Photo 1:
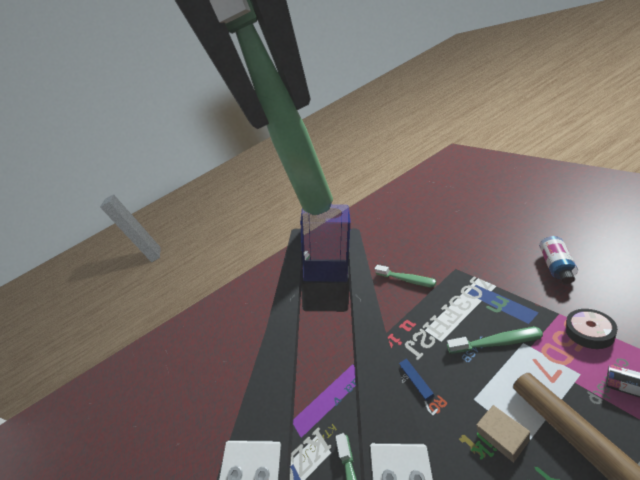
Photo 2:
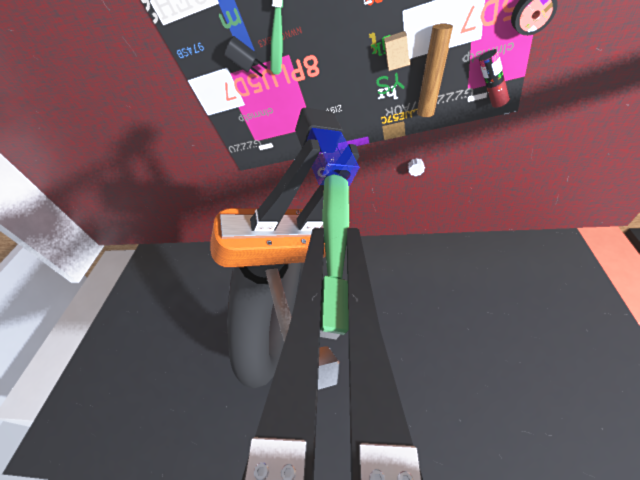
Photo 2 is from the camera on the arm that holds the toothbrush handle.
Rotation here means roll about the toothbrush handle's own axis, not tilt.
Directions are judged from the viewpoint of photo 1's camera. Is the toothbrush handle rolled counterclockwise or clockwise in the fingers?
Clockwise
